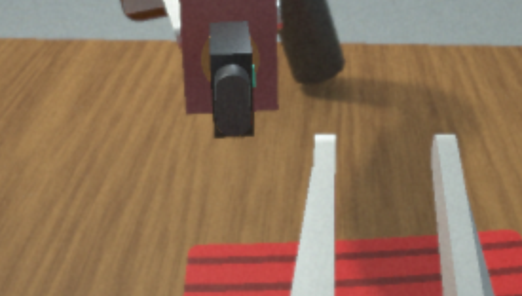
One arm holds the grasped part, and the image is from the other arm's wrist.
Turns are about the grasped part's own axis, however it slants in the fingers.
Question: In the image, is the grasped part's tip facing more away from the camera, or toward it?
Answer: Toward

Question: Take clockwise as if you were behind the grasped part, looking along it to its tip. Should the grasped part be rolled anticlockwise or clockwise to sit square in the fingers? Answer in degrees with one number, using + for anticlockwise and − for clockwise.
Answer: -8.4
